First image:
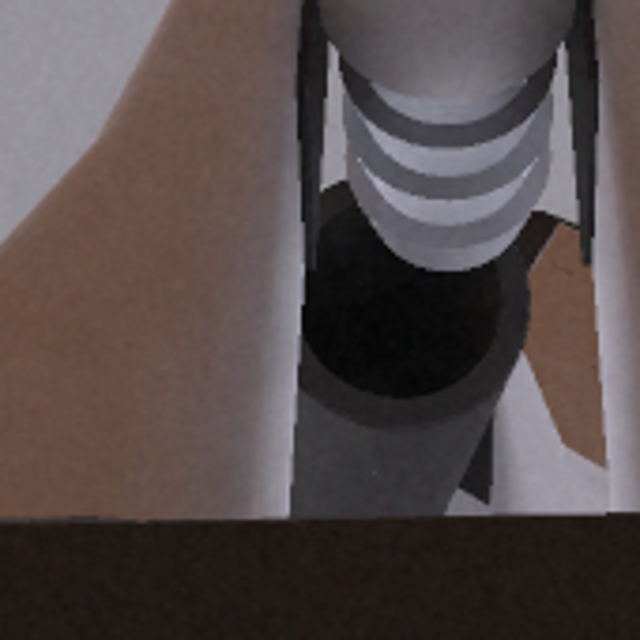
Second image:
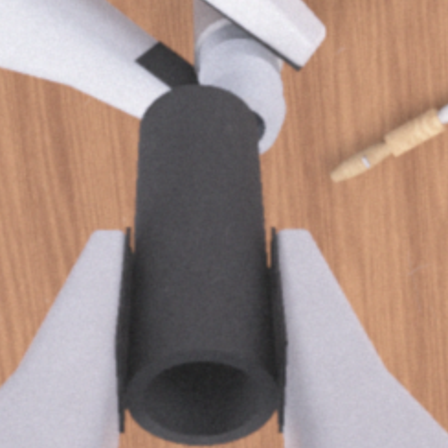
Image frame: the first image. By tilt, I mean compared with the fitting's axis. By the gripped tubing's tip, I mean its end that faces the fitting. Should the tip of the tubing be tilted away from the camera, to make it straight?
Yes
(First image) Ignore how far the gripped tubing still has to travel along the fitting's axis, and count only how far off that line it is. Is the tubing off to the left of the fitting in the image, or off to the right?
It's off to the left.
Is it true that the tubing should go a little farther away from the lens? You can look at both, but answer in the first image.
Yes
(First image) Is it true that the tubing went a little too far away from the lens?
No
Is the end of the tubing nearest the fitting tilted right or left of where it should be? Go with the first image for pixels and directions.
right
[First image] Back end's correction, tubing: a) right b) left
a
